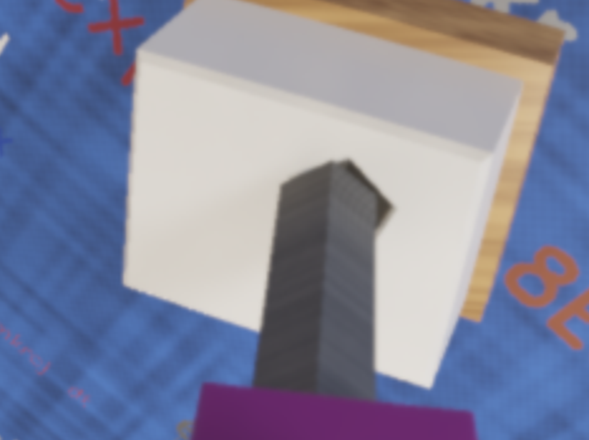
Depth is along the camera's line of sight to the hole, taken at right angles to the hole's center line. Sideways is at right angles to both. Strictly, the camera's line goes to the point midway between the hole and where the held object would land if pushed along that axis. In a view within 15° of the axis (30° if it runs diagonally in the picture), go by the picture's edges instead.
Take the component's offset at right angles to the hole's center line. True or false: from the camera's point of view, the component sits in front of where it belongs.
True

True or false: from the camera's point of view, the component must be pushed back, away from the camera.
True

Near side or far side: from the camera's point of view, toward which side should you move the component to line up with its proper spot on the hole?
Far side

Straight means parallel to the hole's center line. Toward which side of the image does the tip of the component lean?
Left

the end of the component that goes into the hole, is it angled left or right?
left

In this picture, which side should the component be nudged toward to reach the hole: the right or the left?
It should be nudged toward the right.
